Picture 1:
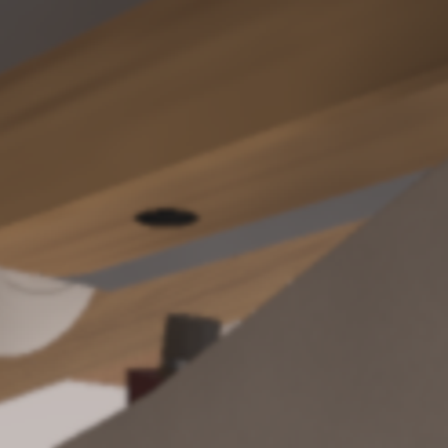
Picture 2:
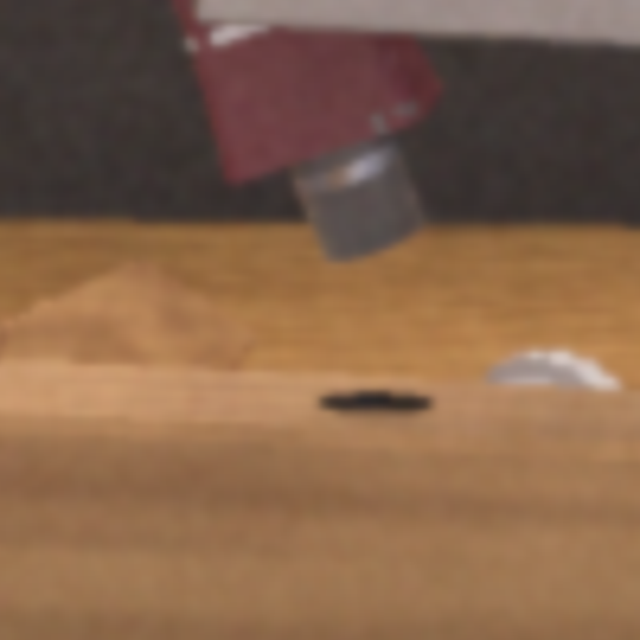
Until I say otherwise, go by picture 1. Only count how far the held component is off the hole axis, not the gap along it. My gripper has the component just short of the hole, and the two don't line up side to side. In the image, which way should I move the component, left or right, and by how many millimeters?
Left, 3 mm
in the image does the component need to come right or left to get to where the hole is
left
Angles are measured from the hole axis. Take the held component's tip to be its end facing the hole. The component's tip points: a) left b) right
b
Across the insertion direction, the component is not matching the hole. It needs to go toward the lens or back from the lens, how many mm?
Toward the lens, 2 mm.
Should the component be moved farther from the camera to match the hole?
No
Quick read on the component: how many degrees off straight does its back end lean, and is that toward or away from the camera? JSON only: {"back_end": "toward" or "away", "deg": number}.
{"back_end": "away", "deg": 20}
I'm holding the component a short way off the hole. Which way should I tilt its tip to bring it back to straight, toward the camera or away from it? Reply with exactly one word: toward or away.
away
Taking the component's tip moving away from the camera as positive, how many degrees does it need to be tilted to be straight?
20°
